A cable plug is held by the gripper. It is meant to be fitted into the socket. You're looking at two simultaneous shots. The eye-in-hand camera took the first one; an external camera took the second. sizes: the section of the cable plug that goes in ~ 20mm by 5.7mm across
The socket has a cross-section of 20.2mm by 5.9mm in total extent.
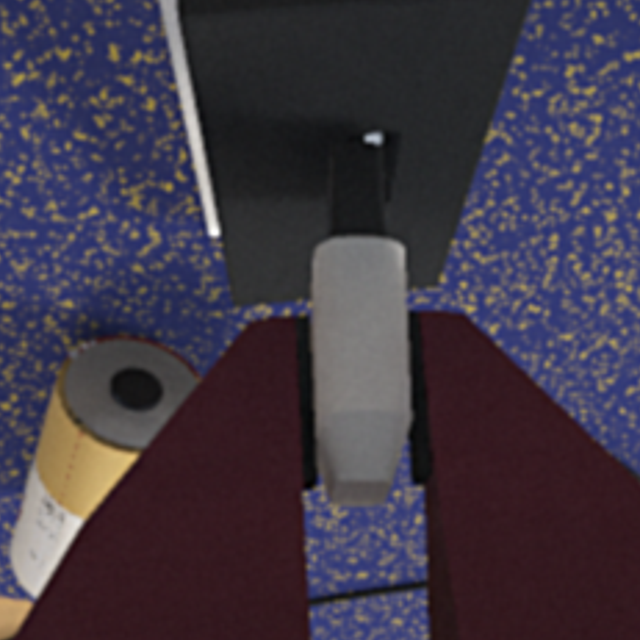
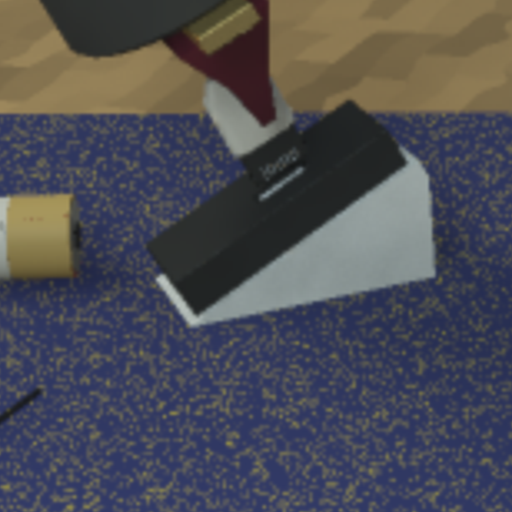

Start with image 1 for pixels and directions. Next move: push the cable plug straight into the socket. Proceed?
Not yet. Swing the cable plug's back end 5 degrees to the right and 3 degrees further from the camera, pivoting on its tip. Move the cable plug 2.2 mm to the right and 3.0 mm further from the camera. Then push it straight in.

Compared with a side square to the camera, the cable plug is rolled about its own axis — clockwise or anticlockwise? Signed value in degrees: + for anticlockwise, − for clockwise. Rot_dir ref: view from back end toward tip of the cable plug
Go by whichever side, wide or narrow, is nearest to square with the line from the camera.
-4
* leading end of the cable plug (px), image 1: (352, 183)
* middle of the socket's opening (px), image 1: (370, 172)
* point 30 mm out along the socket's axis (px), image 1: (403, 417)
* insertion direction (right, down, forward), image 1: [-0.11, -0.95, 0.29]
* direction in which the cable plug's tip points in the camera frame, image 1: [-0.01, -0.94, 0.33]
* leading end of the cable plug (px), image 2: (281, 167)
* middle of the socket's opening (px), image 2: (280, 181)
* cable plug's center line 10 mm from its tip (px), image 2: (266, 140)
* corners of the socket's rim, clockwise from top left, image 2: (251, 196), (303, 159), (310, 165), (257, 203)
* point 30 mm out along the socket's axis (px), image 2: (233, 105)
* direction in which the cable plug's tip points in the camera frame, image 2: [0.49, 0.86, 0.16]
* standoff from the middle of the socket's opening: 2.5 mm
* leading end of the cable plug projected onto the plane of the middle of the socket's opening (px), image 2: (285, 173)
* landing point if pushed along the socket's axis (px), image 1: (350, 163)

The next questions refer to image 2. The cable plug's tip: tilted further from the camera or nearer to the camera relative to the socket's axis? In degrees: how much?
6 degrees nearer
